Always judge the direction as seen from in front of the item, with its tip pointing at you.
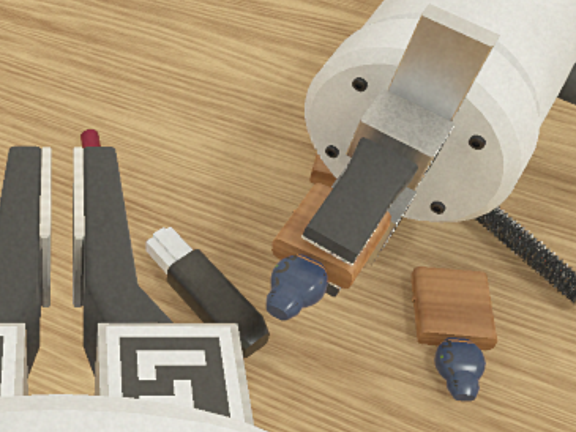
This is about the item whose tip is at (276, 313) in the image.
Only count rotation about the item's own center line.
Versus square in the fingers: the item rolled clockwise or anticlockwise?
Anticlockwise
